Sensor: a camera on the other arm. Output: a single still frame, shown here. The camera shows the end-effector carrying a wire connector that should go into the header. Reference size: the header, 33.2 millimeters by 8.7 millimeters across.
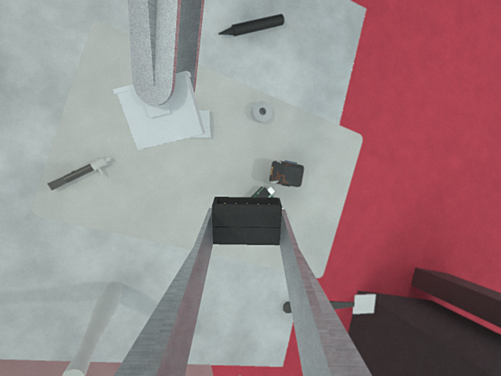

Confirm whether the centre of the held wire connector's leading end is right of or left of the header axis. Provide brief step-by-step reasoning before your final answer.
Leading end at (172, 141), header at (247, 201)
Gap along the axis ≈ 31.9 mm
Pushed straight in, it lands at (176, 200)
Its miss has a component of 70.2 px left
Scale that way ≈ 1.88 px/mm
Offset = 70.2 / 1.88 = 37.3 mm
Answer: left
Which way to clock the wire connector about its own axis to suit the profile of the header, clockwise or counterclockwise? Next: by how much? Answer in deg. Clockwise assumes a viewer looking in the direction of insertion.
clockwise, 1 deg
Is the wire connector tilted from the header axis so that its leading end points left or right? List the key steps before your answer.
Leading end at (172, 141)
10 mm back along its center line: (165, 120)
If it were straight, that would be at (170, 120)
The difference has a component of 5.1 px left
At about 2.14 px/mm, that's 5.1 / 2.14 = 2.4 mm
Its back end leans asin(2.4 / 10) = 14° that way, so its leading end points right
Answer: right
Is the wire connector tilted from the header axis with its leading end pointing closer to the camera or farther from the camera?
closer
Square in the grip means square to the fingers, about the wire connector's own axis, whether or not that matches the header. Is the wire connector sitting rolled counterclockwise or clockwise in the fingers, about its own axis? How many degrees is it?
counterclockwise, 19 deg
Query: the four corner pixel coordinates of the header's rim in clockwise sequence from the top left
(217, 197), (276, 198), (278, 204), (215, 203)
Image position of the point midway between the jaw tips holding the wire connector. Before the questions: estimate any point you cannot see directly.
(164, 104)
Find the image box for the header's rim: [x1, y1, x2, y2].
[215, 197, 278, 204]
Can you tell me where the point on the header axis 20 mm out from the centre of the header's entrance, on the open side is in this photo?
(247, 165)
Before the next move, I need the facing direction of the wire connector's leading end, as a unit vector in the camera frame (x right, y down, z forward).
[0.23, 0.92, 0.31]
